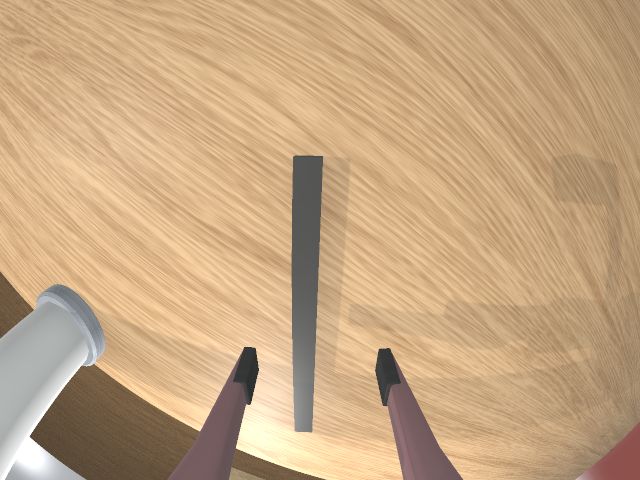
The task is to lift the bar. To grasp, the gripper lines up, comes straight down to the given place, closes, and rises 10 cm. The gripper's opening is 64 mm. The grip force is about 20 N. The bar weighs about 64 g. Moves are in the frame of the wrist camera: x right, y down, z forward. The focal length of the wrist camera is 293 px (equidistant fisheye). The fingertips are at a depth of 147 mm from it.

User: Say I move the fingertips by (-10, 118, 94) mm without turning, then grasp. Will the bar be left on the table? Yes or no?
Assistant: No

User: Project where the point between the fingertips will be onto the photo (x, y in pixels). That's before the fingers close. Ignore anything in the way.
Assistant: (308, 429)

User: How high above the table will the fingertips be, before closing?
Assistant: 13 mm
